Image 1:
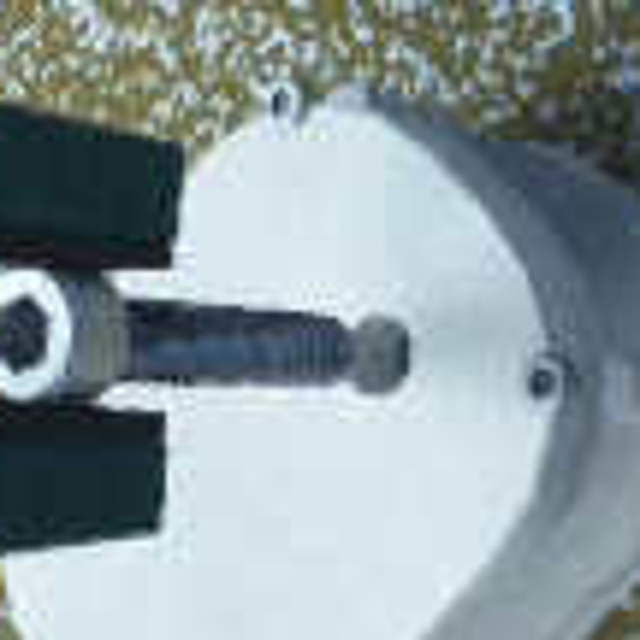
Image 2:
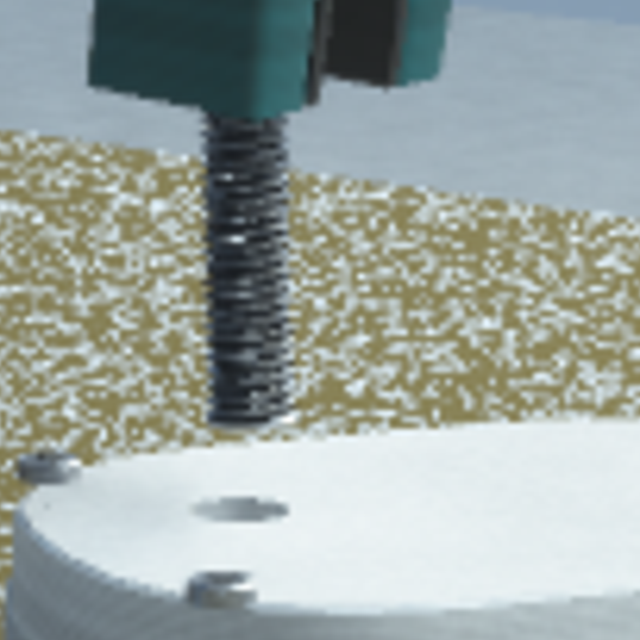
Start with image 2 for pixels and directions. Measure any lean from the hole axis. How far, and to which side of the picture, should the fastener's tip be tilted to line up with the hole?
4° to the left

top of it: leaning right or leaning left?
left

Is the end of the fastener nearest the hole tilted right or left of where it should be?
right
